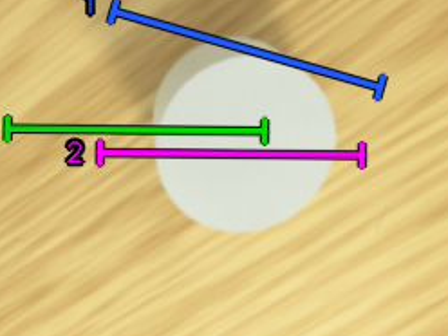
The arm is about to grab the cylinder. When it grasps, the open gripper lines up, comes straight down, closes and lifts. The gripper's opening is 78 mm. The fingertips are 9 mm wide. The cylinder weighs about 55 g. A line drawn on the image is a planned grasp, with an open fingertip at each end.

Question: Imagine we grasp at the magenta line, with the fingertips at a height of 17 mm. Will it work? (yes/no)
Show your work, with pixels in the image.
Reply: Open fingertips: [99, 152] and [362, 155]
Way in: clear.
The fingers overlap it by 17 mm from their tips.
Width at the pads: 47 mm
Once gripped, the pads press on it head-on.
Weight: about 55 g
Center of mass: [236, 132], 6 mm horizontally from the middle of where it's gripped
The pads can hold that.
Answer: yes
